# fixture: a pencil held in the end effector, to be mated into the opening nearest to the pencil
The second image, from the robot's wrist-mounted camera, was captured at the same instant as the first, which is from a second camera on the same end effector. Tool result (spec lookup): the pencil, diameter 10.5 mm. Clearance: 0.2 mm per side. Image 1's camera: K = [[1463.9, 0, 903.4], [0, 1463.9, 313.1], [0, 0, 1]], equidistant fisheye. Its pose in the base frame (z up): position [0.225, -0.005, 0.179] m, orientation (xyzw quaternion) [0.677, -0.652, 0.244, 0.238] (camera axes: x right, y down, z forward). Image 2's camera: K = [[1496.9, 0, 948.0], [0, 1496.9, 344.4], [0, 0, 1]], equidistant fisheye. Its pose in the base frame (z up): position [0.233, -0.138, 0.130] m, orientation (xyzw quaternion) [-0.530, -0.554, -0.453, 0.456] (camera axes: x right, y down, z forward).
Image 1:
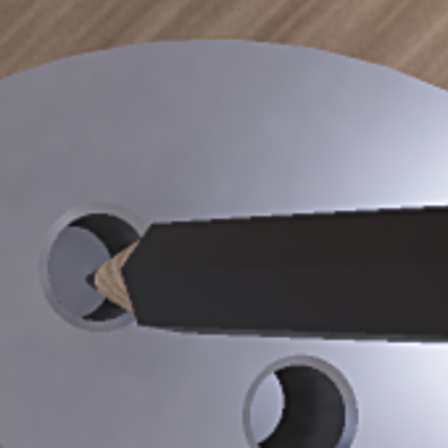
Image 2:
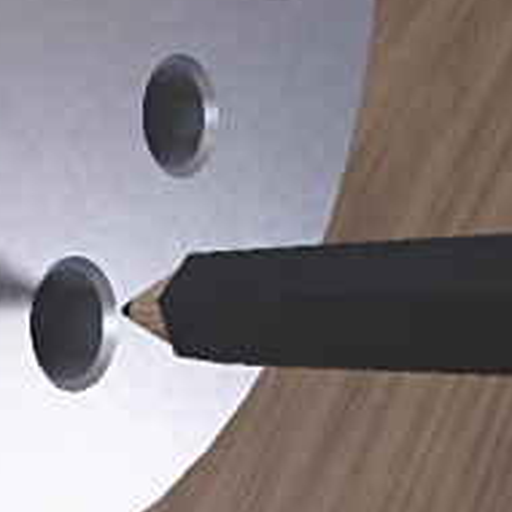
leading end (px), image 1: (90, 279)

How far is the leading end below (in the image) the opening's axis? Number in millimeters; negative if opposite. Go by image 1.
+1.4

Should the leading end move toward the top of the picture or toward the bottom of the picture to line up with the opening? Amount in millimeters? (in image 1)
1.4 mm up
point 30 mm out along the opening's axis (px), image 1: (151, 257)
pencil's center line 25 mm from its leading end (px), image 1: (224, 278)
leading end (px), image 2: (125, 310)
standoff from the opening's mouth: 5.1 mm
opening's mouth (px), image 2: (75, 324)
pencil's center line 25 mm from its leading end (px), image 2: (263, 308)

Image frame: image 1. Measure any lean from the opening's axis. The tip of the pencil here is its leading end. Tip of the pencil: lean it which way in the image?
Right

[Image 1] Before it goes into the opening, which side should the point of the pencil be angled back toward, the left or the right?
It should be angled back toward the right.
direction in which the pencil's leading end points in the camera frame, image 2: [-0.87, -0.01, 0.50]
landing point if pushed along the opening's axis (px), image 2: (87, 309)
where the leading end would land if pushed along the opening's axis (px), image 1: (83, 280)
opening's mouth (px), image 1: (100, 266)
